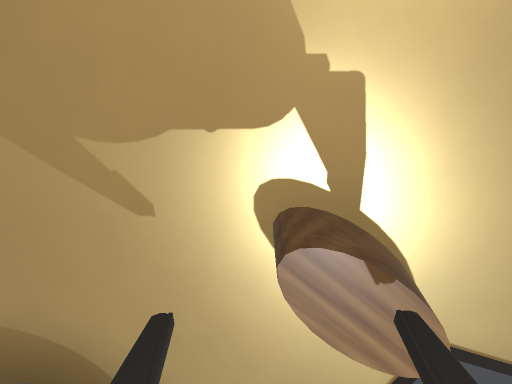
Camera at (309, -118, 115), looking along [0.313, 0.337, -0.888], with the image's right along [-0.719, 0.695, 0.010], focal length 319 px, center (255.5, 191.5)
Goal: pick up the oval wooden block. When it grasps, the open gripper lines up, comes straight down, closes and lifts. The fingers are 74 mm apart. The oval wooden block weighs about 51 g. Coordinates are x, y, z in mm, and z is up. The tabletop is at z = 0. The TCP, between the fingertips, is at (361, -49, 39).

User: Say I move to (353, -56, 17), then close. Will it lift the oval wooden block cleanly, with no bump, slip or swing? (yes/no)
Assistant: no

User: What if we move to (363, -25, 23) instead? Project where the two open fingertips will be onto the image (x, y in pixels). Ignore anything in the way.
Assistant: (225, 315) and (406, 313)

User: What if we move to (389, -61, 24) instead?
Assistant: (112, 306) and (301, 304)
